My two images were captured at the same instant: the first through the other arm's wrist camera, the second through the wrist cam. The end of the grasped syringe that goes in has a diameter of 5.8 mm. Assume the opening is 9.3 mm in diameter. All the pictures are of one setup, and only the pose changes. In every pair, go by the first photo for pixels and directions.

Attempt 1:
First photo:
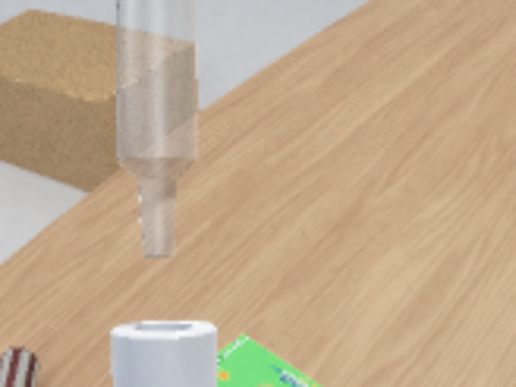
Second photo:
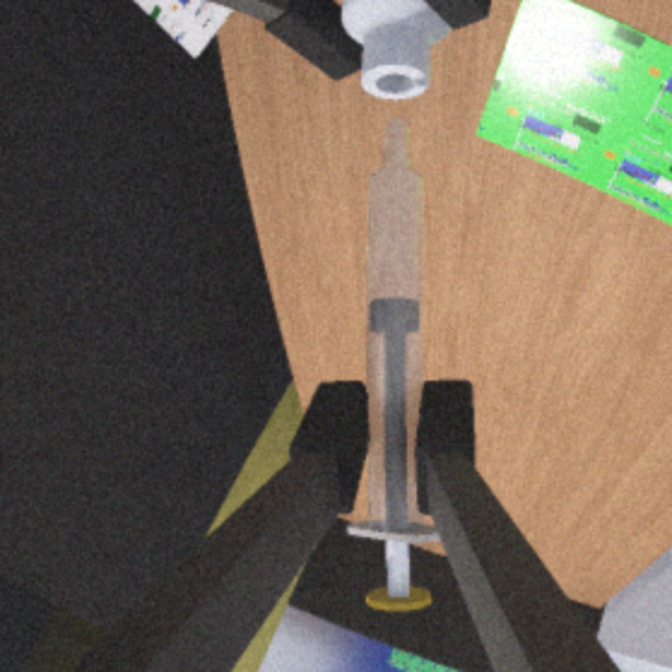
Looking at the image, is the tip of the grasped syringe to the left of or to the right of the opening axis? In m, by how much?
left, 0.0006 m

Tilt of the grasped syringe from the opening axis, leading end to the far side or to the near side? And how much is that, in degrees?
0 deg
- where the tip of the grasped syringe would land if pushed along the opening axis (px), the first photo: [160, 326]

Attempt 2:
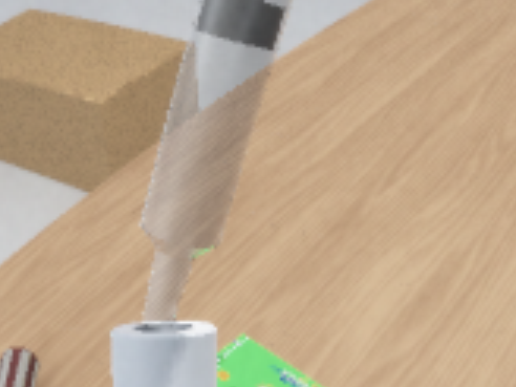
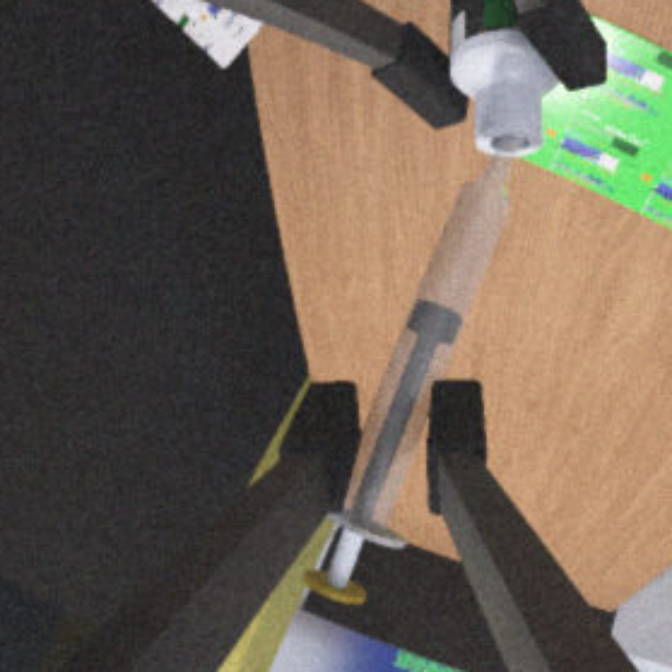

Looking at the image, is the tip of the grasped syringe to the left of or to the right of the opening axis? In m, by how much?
left, 0.0009 m

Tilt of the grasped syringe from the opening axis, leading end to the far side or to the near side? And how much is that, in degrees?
far side, 16 deg
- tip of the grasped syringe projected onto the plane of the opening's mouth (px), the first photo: [157, 329]

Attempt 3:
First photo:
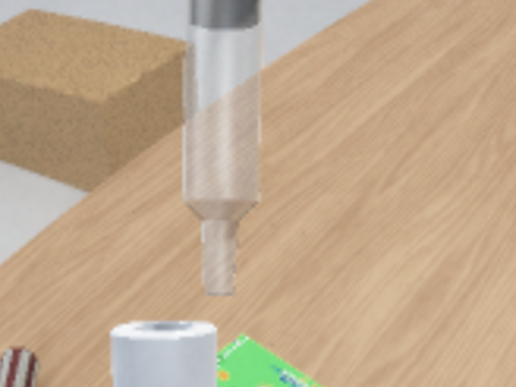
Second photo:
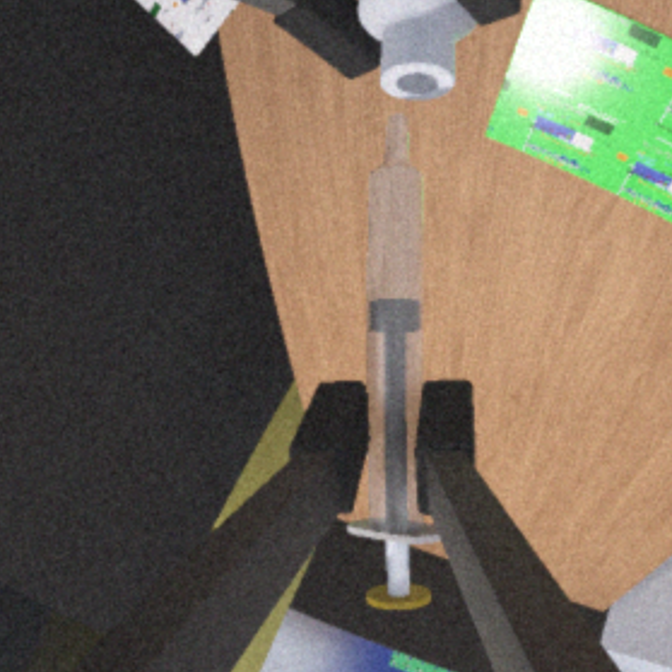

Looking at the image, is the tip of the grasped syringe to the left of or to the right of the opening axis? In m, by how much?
right, 0.0086 m

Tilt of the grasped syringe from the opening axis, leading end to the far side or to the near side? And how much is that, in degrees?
near side, 2 deg
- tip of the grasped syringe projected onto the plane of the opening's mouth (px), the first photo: [219, 323]

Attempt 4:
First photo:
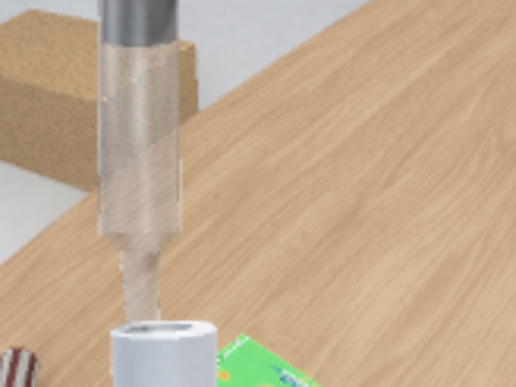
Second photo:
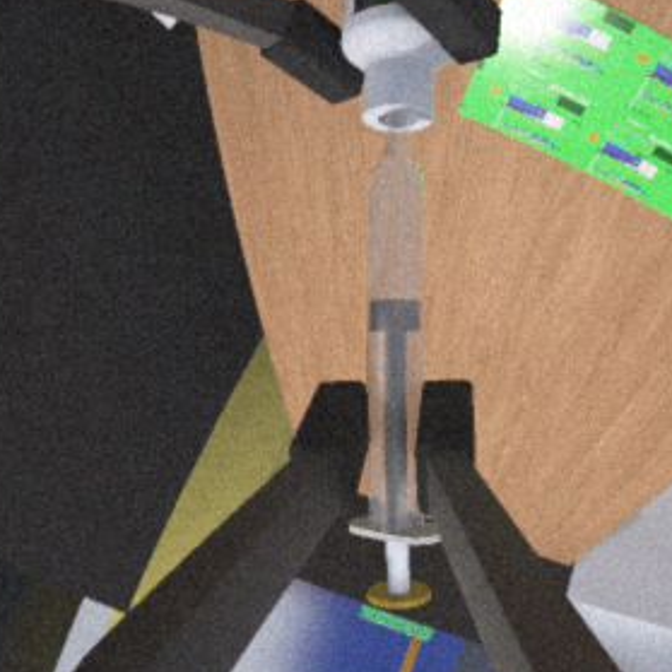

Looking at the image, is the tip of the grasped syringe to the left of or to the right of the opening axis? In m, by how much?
left, 0.0032 m

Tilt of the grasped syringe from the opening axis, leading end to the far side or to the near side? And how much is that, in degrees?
0 deg
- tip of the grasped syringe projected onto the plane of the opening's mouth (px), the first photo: [142, 331]

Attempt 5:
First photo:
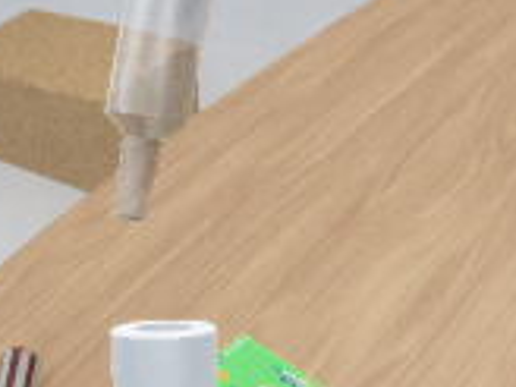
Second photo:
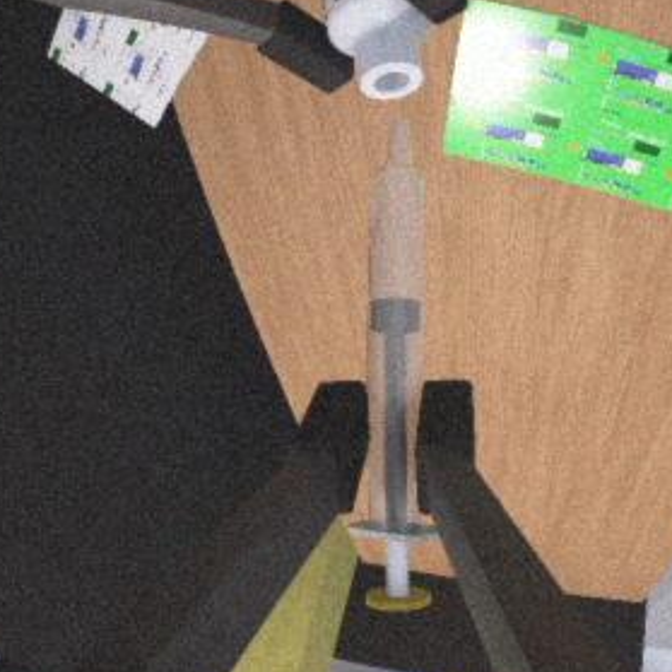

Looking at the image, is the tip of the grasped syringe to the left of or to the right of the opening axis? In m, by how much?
left, 0.0047 m

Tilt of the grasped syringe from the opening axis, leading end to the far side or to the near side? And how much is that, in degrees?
far side, 5 deg
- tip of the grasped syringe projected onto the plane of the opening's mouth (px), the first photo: [132, 333]

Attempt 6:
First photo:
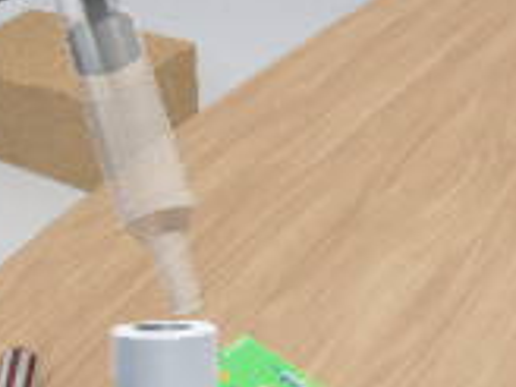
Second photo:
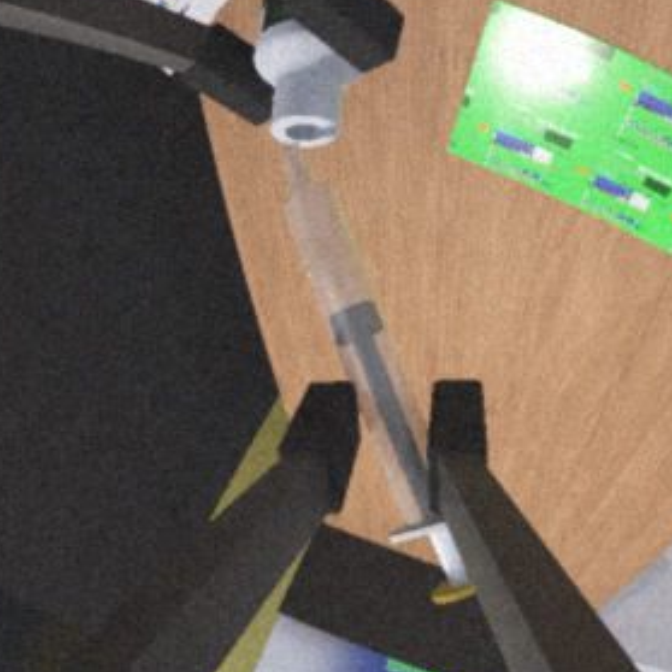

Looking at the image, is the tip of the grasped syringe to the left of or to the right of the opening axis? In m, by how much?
right, 0.0035 m

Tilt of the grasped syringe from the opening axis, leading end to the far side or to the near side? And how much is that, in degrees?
near side, 15 deg
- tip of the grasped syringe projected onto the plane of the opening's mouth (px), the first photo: [187, 328]
